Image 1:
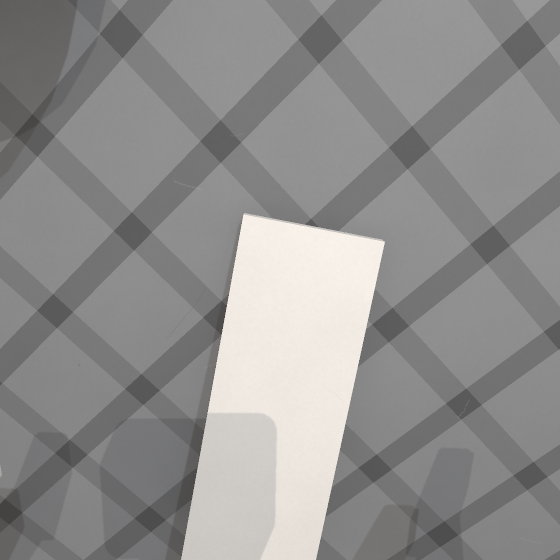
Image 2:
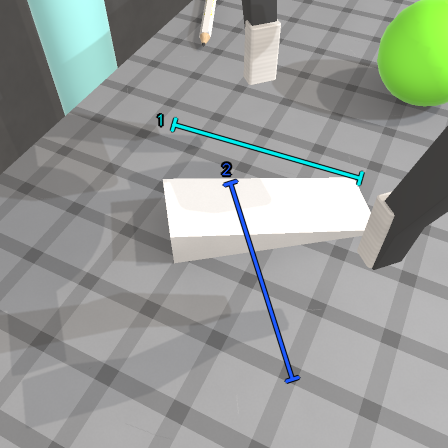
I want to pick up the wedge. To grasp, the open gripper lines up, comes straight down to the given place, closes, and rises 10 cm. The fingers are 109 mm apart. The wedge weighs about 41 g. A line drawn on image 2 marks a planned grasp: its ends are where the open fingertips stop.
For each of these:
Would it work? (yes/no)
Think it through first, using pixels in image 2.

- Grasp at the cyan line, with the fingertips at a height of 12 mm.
Open fingertips: (174, 124) and (360, 178)
Way in: clear.
Between the pads: nothing. They close 5 mm short of it.
Answer: no
